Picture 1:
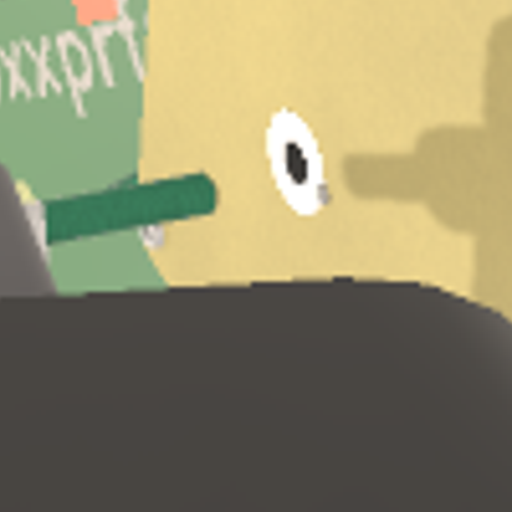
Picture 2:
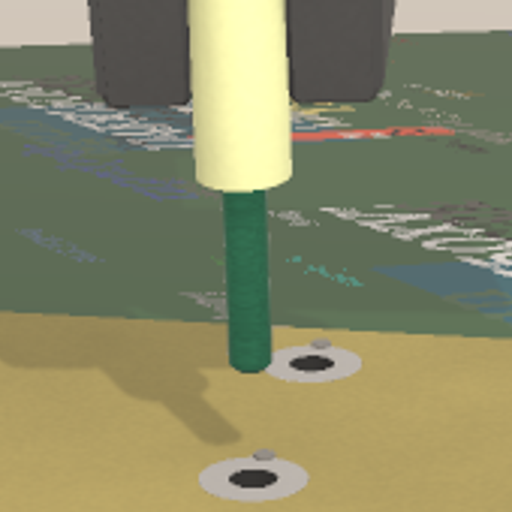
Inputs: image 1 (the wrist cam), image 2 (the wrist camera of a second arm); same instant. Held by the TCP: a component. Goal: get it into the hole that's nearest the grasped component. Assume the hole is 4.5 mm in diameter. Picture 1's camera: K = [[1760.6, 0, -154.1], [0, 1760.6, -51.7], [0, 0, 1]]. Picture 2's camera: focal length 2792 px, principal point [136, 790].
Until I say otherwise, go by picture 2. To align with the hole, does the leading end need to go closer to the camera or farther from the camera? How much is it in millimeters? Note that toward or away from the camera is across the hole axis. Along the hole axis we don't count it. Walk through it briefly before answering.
Picture 2: leading end at [250, 367], hole at [253, 478]
Picture 1: leading end at [211, 192], hole at [295, 162]
Let g be the gap along the axis, d the offset away from picture 2's camera, and s the offset to the right in picture 2
s ≈ -0.1 mm
In picture 2 it looks 9.9 mm out along the axis: 0.92 g + 0.4 d = 9.9
In picture 1 it looks 8.1 mm out along the axis: 0.89 g - 0.39 d + 0.22 s = 8.1
Solving: g = 9.9 mm, d = 1.9 mm
Answer: Closer, 1.9 mm
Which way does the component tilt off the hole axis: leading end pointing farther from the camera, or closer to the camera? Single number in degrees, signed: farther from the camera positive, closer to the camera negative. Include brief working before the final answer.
If it were straight, the component would be seen about 69° from end-on
It's seen about 67° from end-on
Its rear end leans 69 - 67 = 2° closer to the camera, so its leading end points farther from the camera
Answer: 2
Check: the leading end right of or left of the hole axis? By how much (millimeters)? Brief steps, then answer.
Leading end at [250, 367], hole at [253, 478]
Gap along the axis ≈ 9.9 mm
Pushed straight in, it lands at [252, 470]
Its miss has a component of 1.1 px left
Scale that way ≈ 10.96 px/mm
Offset = 1.1 / 10.96 = 0.1 mm
Answer: Left, 0.1 mm
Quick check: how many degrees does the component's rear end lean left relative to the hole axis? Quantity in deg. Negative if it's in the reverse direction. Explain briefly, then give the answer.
Leading end at [250, 367]
30 mm back along its center line: [238, 37]
If it were straight, that would be at [246, 33]
The difference has a component of 8.1 px left
At about 11.86 px/mm, that's 8.1 / 11.86 = 0.7 mm
Its rear end leans asin(0.7 / 30) = 1° that way, so its leading end points right
Answer: 1
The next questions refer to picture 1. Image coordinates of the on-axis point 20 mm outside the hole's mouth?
[102, 206]
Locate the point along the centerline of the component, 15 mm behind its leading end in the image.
[59, 220]
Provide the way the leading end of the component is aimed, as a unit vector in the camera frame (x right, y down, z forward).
[0.97, -0.14, 0.22]
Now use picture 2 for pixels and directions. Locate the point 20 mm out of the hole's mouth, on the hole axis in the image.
[250, 267]
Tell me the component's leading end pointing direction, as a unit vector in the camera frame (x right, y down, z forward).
[0.06, 0.85, 0.53]
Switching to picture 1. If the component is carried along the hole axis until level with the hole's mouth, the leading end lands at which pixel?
[307, 170]
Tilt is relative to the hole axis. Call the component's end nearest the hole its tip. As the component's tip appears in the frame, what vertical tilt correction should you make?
Tip tilted up
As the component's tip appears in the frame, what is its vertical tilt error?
Tip tilted down
